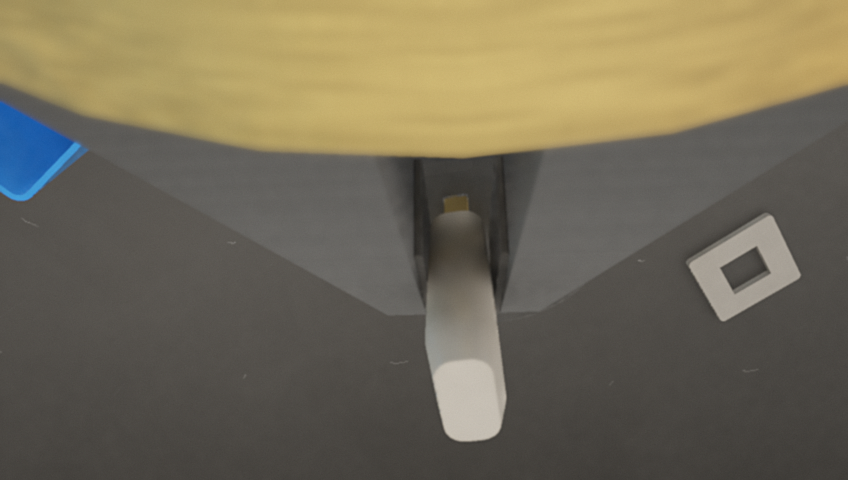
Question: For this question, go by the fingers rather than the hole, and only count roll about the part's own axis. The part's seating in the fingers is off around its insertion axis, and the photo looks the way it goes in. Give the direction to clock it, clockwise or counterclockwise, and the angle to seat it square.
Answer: clockwise, 6°
